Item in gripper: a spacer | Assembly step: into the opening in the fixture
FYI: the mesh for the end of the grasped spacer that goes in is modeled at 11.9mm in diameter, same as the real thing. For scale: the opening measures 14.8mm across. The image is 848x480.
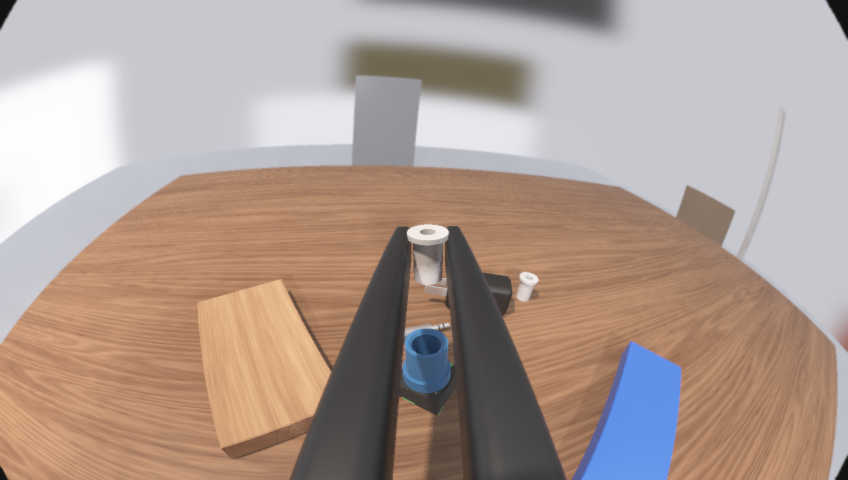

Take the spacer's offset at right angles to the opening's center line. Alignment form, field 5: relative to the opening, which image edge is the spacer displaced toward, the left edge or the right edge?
Right edge
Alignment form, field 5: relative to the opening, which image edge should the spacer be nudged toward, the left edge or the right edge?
Left edge
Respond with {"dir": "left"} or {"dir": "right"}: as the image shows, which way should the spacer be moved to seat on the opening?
{"dir": "left"}
